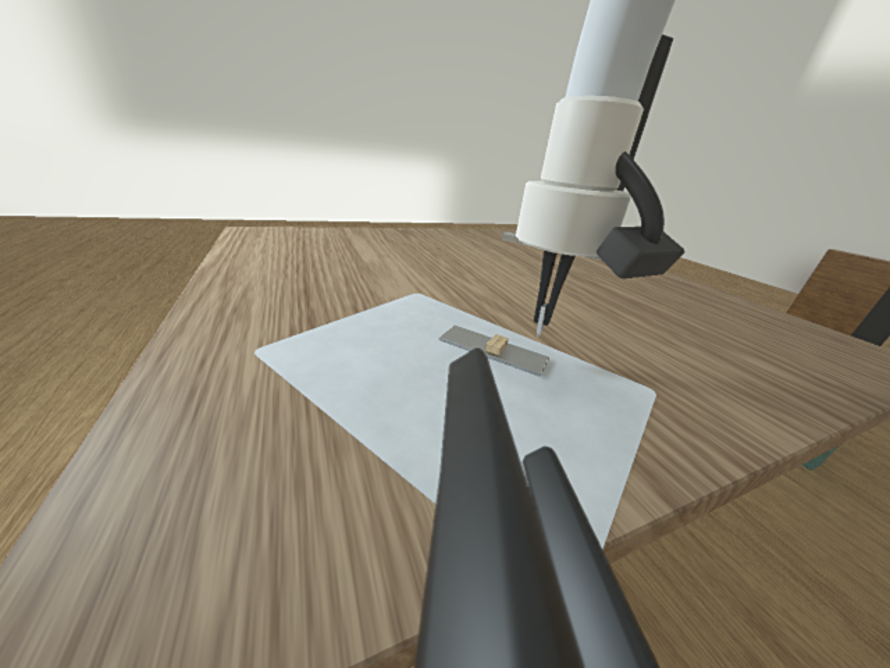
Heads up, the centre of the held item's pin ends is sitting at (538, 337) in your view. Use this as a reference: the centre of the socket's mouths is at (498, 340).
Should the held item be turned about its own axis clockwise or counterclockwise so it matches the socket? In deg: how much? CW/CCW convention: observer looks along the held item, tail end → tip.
Unclear from this view: probably between 21 deg clockwise and 35 deg counterclockwise. A closer look or another angle would help.
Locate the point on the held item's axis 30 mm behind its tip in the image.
(543, 310)
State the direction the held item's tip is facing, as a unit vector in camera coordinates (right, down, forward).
[-0.04, 0.89, 0.46]
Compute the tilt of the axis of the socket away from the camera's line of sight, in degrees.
61 deg
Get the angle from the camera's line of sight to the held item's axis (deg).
64 deg
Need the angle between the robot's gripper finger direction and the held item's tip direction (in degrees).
3 deg
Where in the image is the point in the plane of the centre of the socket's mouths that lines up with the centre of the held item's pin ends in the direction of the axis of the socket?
(535, 347)
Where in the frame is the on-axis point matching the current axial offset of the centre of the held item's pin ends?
(500, 330)
